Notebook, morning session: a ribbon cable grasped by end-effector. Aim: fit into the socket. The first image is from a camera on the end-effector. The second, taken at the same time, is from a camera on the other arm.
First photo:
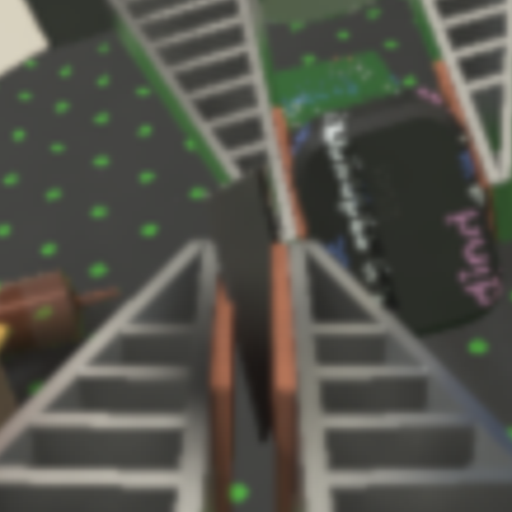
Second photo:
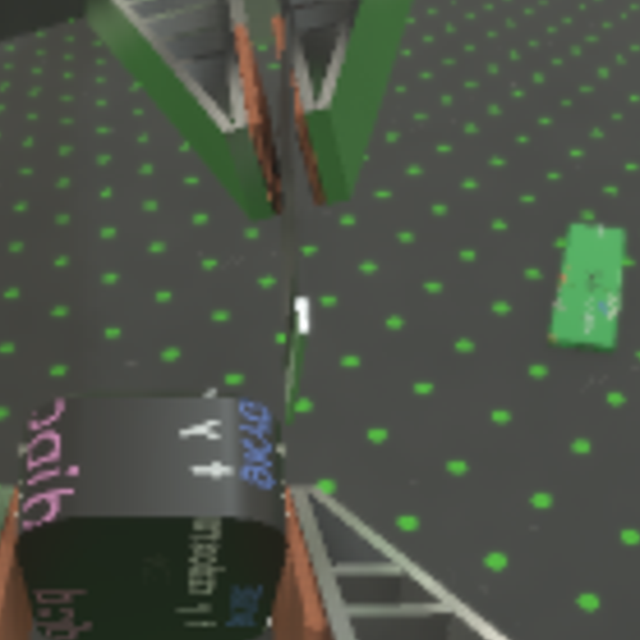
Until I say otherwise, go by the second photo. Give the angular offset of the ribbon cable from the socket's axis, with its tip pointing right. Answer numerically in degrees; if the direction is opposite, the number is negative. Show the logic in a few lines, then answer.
Tip at (295, 382)
30 mm back along its center line: (288, 182)
If it were straight, that would be at (278, 204)
The difference has a component of 9.9 px right
At about 7.32 px/mm, that's 9.9 / 7.32 = 1.4 mm
Its back end leans asin(1.4 / 30) = 3° that way, so its tip points left
So: -3

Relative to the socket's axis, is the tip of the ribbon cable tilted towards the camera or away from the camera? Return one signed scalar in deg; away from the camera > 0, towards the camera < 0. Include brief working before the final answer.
Tip at (295, 382)
30 mm back along its center line: (288, 182)
If it were straight, that would be at (278, 204)
The difference has a component of 23.2 px towards the camera
At about 5.06 px/mm, that's 23.2 / 5.06 = 4.6 mm
Its back end leans asin(4.6 / 30) = 9° that way, so its tip points away from the camera
So: 9

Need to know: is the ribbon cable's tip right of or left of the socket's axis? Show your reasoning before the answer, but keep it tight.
Tip at (295, 382), socket at (188, 465)
Gap along the axis ≈ 9.6 mm
Pushed straight in, it lands at (301, 450)
Its miss has a component of 113.6 px right
Scale that way ≈ 8.52 px/mm
Offset = 113.6 / 8.52 = 13.3 mm
So: right

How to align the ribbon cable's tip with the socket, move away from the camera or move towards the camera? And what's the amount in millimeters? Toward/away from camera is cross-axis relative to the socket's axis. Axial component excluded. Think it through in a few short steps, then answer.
The second photo: tip at (295, 382), socket at (188, 465)
The first photo: tip at (282, 252), socket at (371, 233)
Let g be the gap along the axis, d the offset away from the second photo's camera, and s the offset to the right in the second photo
s ≈ 13.3 mm
In the second photo it looks 9.8 mm out along the axis: 0.87 g - 0.5 d + 0.03 s = 9.8
In the first photo it looks 0.2 mm out along the axis: 0.27 g + 0.96 d - 0.02 s = 0.2
Solving: g = 9.5 mm, d = -2.2 mm
So: 2.2 mm away

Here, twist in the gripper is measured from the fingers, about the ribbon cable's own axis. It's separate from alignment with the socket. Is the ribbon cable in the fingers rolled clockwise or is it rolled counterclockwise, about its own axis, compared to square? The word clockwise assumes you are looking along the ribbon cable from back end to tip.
counterclockwise
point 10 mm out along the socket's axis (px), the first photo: (374, 252)
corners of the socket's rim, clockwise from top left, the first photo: (342, 153), (352, 150), (398, 311), (388, 314)
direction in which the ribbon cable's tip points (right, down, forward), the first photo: [0.09, -0.10, 0.99]
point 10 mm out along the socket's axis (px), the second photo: (187, 395)
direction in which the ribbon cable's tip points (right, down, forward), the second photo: [-0.03, 0.92, -0.39]
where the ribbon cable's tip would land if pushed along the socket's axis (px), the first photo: (283, 235)

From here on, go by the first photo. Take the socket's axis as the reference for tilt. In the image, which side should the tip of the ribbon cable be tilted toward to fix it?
Left

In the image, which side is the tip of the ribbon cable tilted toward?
Right

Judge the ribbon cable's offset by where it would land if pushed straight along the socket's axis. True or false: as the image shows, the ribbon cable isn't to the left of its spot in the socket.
False

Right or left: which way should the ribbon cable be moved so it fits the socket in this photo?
right
